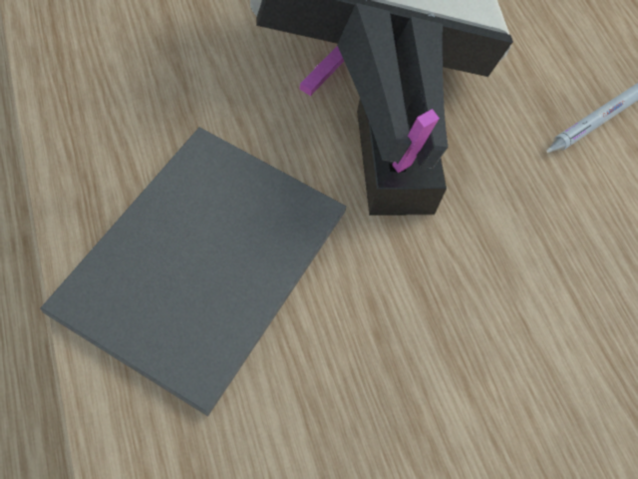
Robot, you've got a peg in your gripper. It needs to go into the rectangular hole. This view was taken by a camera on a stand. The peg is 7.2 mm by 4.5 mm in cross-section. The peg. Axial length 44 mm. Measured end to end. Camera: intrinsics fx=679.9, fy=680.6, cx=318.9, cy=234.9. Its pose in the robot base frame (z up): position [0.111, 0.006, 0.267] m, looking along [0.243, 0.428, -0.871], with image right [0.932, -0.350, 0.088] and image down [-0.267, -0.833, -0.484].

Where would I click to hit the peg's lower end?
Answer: (401, 164)
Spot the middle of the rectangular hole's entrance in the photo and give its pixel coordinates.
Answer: (397, 167)
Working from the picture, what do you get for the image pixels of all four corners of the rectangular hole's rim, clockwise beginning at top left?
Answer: (388, 163), (405, 163), (406, 171), (390, 172)
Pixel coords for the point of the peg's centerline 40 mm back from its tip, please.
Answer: (425, 122)
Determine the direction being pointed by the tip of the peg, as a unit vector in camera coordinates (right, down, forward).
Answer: [-0.11, 0.30, 0.95]
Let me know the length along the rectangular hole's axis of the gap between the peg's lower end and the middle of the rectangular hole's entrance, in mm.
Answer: 5 mm
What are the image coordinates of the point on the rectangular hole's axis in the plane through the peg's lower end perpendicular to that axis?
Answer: (399, 161)
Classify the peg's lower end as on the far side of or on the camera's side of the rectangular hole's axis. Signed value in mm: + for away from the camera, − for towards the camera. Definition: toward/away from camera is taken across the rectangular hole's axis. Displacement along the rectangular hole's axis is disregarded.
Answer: -2
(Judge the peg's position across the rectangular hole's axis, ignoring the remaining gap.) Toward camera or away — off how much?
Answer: 2 mm toward the camera.
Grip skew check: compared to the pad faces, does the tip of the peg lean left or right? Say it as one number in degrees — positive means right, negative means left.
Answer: 14
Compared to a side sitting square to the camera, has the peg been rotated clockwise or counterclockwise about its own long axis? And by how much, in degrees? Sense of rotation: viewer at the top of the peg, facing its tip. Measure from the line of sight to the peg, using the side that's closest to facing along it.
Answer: Clockwise, 28°
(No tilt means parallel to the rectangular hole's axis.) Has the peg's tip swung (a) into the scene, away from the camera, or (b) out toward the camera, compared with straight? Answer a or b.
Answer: a
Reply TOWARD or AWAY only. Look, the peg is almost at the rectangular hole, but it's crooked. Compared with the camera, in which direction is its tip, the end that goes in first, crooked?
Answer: AWAY
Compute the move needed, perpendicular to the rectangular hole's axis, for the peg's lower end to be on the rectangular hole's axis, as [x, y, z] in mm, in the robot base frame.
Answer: [-0.2, 2.1, 0.0]
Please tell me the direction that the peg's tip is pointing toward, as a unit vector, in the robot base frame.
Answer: [0.05, 0.20, -0.98]
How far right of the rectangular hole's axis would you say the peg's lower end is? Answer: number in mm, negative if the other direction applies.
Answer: 1
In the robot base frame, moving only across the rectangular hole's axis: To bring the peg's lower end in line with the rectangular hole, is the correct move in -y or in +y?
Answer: +y
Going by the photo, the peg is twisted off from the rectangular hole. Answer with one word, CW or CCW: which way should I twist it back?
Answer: CW
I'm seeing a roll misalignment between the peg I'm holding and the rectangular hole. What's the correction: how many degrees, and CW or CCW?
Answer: 31° CW
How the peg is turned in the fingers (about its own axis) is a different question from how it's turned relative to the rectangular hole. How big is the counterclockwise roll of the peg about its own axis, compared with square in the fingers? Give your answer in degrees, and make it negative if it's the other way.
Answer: 34
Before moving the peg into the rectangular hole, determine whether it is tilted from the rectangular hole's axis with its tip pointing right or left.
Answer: Left
